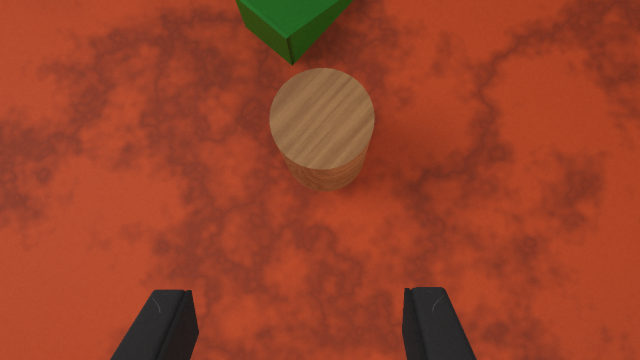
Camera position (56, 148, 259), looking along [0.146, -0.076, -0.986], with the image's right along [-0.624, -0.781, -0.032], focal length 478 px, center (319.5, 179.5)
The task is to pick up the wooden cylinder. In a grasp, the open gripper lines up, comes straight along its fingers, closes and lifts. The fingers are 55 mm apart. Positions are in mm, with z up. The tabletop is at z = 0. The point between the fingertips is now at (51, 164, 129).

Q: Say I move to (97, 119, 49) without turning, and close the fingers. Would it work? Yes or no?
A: Yes
